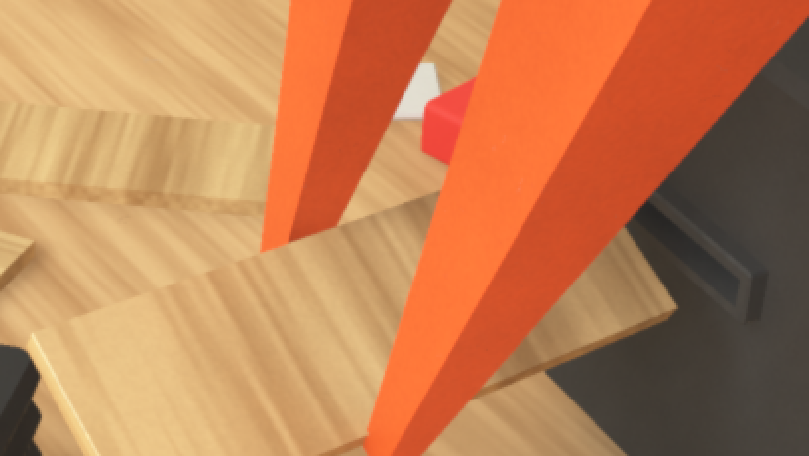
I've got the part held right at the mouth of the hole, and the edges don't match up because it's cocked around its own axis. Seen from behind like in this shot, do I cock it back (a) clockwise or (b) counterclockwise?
b
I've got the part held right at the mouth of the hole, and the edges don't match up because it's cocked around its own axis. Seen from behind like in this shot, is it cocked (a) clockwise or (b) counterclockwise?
a
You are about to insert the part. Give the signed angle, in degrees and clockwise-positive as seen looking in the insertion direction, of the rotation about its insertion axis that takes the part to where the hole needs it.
-28°
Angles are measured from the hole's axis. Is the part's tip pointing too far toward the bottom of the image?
No
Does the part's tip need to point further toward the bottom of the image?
Yes
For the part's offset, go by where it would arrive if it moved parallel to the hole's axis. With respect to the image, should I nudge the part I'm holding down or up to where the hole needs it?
down
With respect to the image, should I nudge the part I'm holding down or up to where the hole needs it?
down
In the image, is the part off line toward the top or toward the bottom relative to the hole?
Toward the top
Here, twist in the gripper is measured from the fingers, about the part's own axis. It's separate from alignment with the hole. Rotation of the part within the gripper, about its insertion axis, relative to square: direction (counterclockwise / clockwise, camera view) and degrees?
clockwise, 19°
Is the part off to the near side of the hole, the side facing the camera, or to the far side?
near
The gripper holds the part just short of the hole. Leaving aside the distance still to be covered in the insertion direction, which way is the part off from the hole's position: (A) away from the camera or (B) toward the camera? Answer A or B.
B
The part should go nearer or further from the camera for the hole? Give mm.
Further, 2.2 mm.
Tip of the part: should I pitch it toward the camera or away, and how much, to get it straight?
Toward, 6°
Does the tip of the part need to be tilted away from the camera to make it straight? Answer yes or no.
no
